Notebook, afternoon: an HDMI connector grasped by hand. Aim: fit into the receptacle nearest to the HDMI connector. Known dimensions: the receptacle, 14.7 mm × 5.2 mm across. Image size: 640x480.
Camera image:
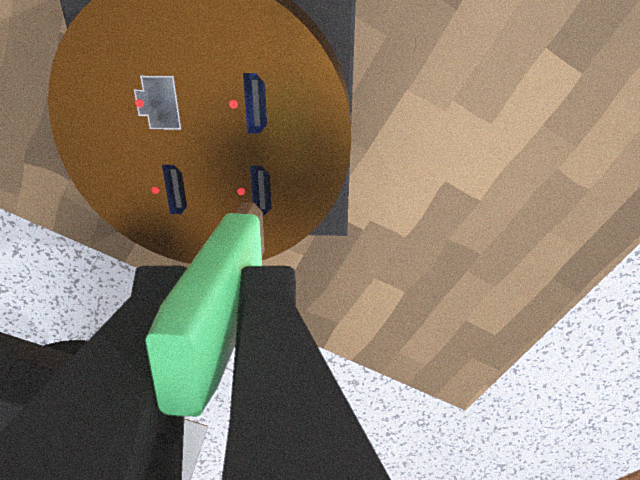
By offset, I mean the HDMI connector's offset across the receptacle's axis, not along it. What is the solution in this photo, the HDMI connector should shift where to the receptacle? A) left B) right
A
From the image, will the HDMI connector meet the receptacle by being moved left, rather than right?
Yes
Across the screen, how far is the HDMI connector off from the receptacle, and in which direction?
1.3 mm to the right
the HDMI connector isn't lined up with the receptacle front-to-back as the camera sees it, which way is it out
forward, toward the camera
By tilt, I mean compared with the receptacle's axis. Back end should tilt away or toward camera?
away
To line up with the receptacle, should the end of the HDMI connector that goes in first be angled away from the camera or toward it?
toward
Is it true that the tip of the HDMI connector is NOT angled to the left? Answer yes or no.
yes
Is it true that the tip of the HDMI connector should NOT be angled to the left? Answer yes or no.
no
